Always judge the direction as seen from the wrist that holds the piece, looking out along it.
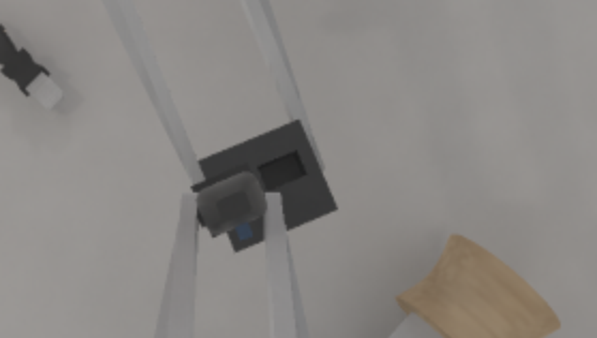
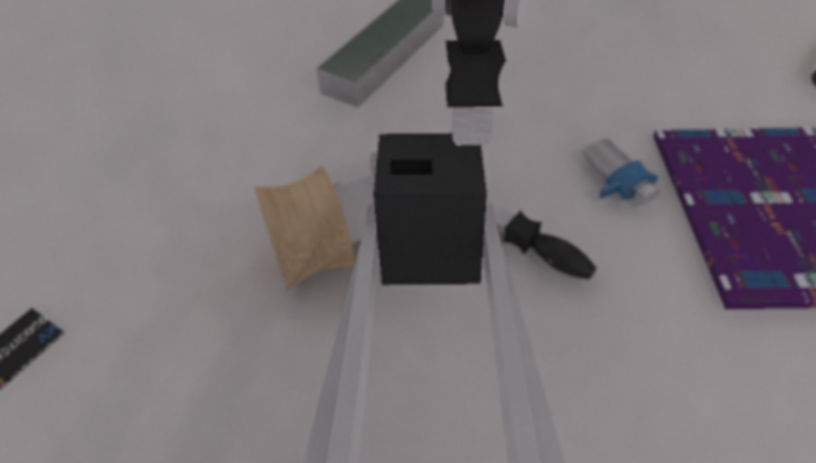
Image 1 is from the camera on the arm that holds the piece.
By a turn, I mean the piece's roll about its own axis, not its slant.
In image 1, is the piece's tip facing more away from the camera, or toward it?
away
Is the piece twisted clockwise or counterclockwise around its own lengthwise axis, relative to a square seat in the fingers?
counterclockwise
